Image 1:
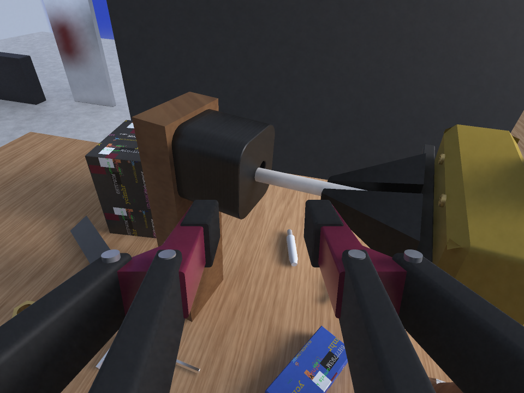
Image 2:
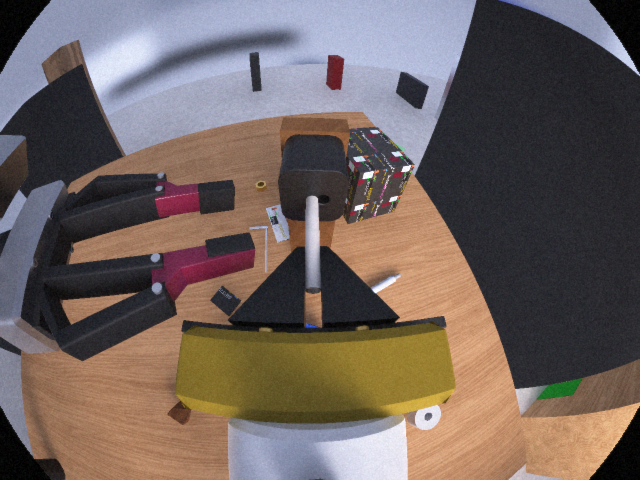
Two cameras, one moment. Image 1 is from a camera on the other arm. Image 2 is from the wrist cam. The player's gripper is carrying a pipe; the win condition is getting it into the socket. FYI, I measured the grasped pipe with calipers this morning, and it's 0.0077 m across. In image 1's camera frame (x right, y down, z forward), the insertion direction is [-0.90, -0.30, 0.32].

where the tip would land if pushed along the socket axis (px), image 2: (312, 199)
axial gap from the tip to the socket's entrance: 0.5 mm
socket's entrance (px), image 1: (262, 168)
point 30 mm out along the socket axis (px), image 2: (323, 239)
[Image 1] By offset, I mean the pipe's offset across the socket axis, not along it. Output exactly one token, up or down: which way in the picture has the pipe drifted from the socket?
down
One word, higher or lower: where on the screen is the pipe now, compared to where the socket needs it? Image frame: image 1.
lower
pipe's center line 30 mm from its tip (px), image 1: (310, 186)
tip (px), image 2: (312, 200)
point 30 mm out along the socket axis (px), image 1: (312, 183)
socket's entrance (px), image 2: (323, 200)
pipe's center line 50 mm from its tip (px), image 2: (312, 269)
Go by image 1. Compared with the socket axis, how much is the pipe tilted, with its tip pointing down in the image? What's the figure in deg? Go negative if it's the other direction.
5
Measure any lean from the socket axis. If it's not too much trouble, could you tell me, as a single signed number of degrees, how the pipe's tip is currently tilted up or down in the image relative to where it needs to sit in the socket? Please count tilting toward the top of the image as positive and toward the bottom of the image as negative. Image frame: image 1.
-5°
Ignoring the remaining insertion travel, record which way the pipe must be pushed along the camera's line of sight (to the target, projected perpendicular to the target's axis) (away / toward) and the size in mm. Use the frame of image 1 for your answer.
Away, 5.8 mm
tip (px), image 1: (257, 174)
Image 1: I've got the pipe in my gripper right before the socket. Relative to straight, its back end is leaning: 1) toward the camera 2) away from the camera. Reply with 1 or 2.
1
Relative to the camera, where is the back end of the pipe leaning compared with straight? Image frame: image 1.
Toward the camera
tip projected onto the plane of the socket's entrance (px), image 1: (257, 174)
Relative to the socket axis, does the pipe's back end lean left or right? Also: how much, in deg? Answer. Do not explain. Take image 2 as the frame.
right, 1°
